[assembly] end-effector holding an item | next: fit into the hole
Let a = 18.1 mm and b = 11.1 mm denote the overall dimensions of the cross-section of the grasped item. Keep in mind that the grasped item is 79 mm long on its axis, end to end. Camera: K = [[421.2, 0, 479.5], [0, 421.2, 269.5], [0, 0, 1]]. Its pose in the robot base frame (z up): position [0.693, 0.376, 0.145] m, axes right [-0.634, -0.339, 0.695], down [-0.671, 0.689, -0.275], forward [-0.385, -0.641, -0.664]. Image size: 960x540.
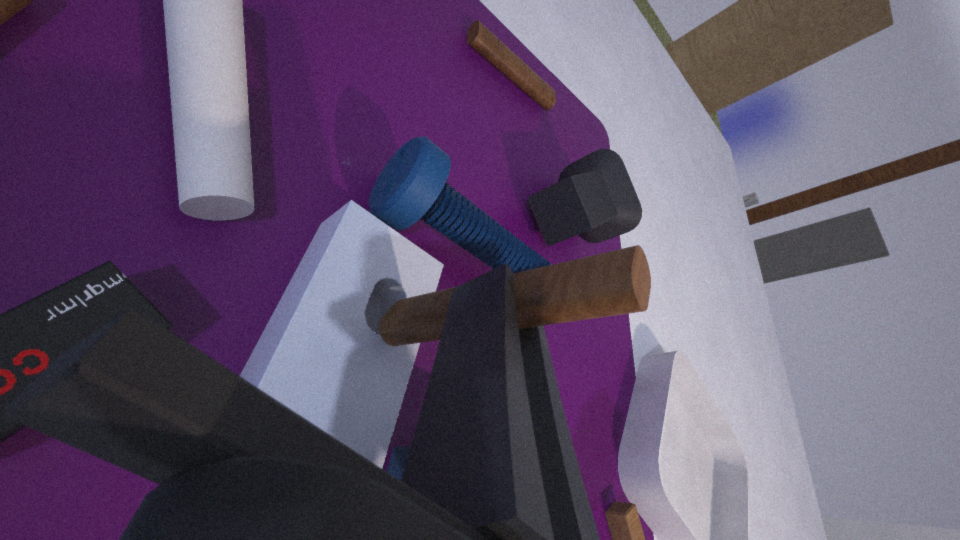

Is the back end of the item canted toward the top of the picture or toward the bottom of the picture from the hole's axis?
down
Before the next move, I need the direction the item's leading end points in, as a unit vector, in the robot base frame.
[0.16, 0.05, -0.99]
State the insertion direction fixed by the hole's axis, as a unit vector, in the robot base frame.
[0.00, 0.00, -1.00]
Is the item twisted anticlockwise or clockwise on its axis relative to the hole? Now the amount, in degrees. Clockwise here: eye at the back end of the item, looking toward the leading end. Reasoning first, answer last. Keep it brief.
Across its leading end, its midline runs from (389, 309) to (407, 334)
Matched to the hole, that would run from (386, 314) to (409, 329)
So it's rolled about 22° clockwise
Final answer: 22° clockwise
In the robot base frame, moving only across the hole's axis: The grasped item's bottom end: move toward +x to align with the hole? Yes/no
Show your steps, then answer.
Move toward the bottom of the picture ≈ -6.4 mm, along [-0.84, 0.54, 0.00]
Move away from the viewer ≈ 0.9 mm, along [-0.54, -0.84, 0.00]
x: -6.4 × -0.84 + 0.9 × -0.54 = 4.9 mm
Final answer: yes
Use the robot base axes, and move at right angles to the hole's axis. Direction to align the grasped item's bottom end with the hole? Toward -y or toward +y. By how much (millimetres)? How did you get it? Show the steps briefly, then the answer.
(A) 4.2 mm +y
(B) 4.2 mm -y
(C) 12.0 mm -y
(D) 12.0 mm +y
Move toward the bottom of the picture ≈ -6.4 mm, along [-0.84, 0.54, 0.00]
Move away from the viewer ≈ 0.9 mm, along [-0.54, -0.84, 0.00]
y: -6.4 × 0.54 + 0.9 × -0.84 = -4.2 mm
Final answer: B
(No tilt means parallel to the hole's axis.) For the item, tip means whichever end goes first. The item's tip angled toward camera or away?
toward
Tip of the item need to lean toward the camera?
No
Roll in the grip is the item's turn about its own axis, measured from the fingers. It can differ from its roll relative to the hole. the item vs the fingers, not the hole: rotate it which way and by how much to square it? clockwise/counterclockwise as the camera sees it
counterclockwise, 13°
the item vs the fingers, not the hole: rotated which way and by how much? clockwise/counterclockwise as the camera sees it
clockwise, 13°
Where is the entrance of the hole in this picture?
(387, 306)
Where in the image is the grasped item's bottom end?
(398, 322)
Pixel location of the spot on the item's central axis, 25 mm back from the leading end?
(456, 311)
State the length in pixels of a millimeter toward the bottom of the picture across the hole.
2.9
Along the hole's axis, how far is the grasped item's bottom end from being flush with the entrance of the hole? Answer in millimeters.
4.3 mm
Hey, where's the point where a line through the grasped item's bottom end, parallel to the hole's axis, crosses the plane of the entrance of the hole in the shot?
(391, 324)
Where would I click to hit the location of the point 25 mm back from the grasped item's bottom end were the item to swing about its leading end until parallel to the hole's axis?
(447, 305)
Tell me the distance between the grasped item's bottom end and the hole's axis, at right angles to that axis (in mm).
6.5
